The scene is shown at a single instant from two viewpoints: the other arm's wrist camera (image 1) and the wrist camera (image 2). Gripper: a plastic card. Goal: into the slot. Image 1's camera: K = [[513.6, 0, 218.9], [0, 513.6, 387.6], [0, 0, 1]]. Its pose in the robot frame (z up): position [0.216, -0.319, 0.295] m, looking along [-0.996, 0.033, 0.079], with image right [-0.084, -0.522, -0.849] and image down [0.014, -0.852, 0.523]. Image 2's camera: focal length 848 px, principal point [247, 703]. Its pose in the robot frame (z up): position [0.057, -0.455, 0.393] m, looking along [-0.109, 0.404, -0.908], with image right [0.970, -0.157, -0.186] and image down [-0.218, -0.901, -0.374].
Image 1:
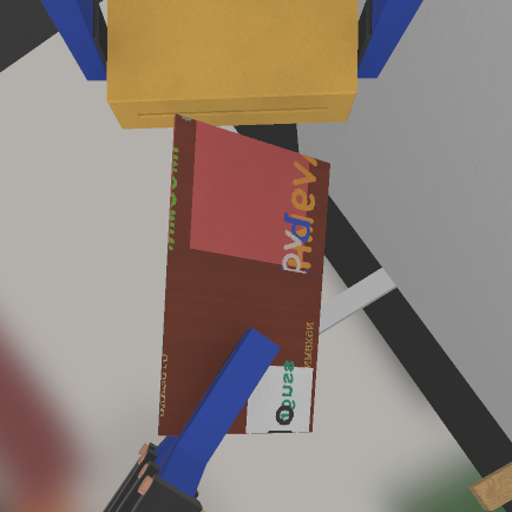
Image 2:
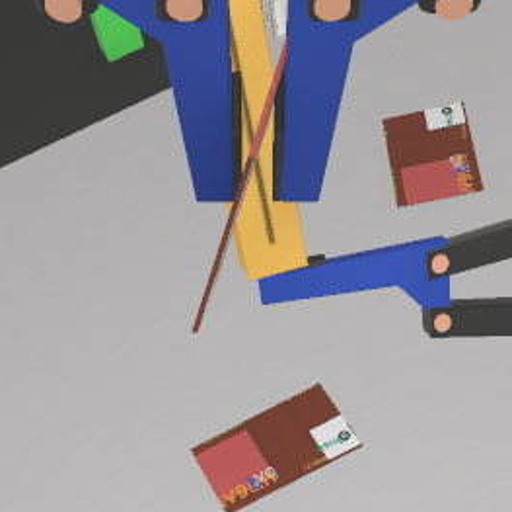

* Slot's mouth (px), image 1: [231, 112]
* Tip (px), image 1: [259, 140]
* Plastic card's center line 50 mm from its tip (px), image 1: [248, 313]
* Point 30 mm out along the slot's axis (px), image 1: [230, 216]
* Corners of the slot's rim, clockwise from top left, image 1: [141, 114], [322, 108], [322, 110], [143, 116]
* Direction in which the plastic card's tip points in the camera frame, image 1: [0.06, -1.00, -0.05]
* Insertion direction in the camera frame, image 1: [0.01, -1.00, -0.01]
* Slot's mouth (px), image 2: [247, 117]
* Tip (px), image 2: [254, 159]
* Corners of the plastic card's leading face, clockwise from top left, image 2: [294, 29], [298, 31], [219, 273], [216, 271]
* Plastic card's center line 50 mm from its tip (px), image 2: [253, 155]
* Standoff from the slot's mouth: 8.2 mm
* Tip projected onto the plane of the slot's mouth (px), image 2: [253, 157]
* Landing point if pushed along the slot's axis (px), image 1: [259, 112]
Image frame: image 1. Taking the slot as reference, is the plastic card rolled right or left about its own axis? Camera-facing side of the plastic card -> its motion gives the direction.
Right
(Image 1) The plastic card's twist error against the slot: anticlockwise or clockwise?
The twist error is clockwise.
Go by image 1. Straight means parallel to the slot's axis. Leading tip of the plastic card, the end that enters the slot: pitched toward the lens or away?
Toward the lens
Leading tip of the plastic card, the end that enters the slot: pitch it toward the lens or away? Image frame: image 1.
Away
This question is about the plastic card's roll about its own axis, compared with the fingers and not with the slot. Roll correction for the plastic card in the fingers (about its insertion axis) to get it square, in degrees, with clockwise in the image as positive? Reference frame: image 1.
-21°
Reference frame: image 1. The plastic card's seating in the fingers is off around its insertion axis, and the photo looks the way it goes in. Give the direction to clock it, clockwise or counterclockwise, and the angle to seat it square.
counterclockwise, 21°
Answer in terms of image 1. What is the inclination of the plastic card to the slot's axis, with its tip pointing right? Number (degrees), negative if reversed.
3
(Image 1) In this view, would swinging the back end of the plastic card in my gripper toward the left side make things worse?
Yes
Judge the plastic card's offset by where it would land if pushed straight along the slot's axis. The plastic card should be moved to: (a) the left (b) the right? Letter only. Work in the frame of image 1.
a
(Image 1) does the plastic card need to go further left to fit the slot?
yes
